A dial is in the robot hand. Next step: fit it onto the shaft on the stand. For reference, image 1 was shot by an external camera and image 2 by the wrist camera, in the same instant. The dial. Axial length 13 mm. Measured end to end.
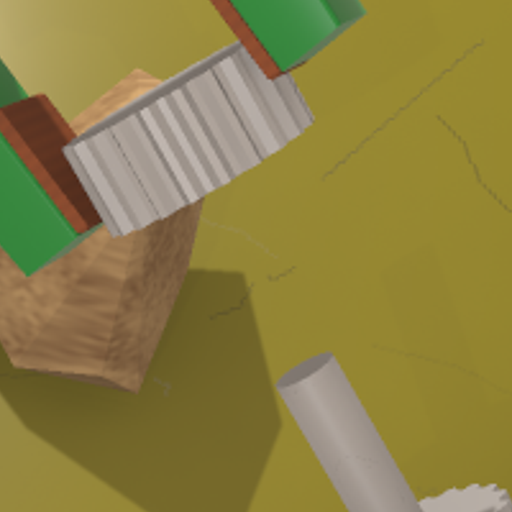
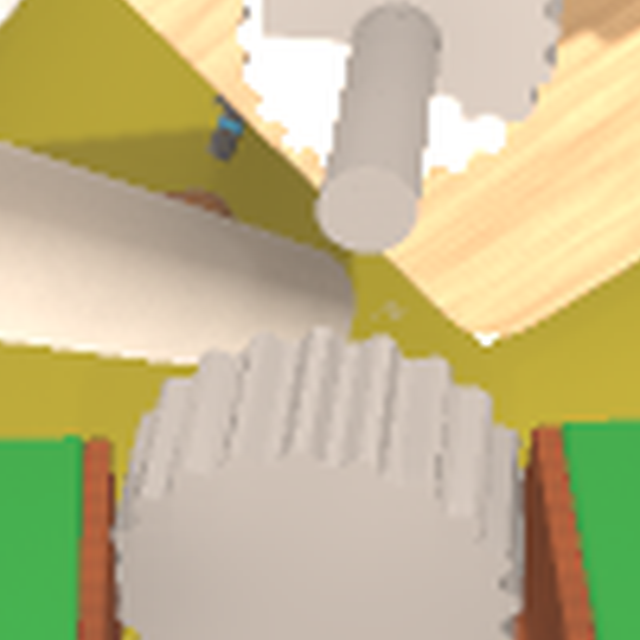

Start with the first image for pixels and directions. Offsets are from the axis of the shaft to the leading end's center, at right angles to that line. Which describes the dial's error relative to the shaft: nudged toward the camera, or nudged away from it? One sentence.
It's nudged away from the camera.
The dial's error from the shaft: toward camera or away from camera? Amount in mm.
Away from camera, 6.7 mm.
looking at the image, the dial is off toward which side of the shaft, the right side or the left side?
the right side
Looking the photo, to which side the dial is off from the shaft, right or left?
Right
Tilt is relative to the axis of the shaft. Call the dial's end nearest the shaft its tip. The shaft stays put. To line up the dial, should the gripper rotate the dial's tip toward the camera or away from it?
Rotate the tip 3° away from the camera.
